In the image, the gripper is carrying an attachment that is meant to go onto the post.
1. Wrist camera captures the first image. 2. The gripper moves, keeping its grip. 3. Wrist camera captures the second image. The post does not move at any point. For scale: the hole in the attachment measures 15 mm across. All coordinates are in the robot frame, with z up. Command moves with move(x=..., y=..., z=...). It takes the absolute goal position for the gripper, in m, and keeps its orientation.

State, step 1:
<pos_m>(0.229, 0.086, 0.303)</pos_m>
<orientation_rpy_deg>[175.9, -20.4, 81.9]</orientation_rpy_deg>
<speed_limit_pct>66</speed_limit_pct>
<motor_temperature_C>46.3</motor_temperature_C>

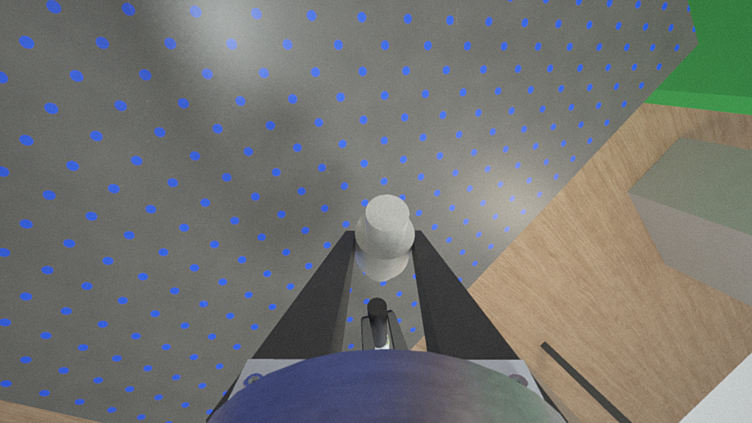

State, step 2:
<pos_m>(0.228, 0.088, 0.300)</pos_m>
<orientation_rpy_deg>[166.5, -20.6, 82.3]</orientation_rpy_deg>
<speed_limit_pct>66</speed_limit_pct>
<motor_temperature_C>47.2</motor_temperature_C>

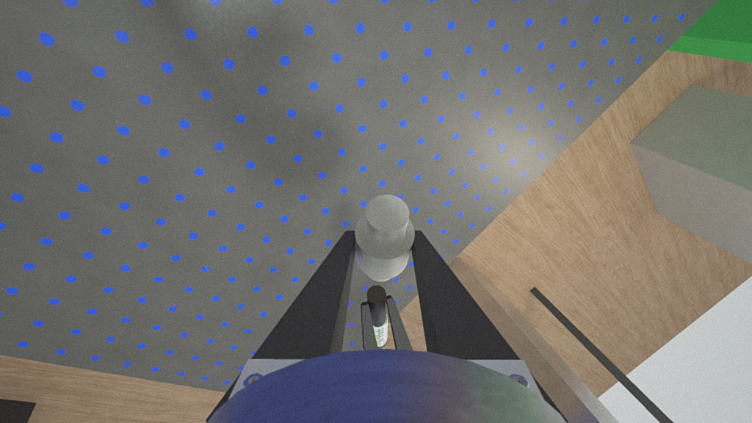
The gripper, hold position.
move(x=0.228, y=0.088, z=0.300)
